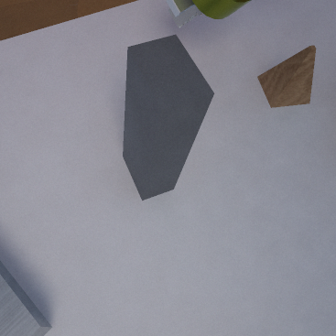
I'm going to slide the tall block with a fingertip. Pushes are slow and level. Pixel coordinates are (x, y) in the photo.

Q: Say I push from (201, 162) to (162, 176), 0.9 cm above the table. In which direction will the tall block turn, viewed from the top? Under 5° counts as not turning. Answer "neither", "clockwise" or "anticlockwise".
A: clockwise
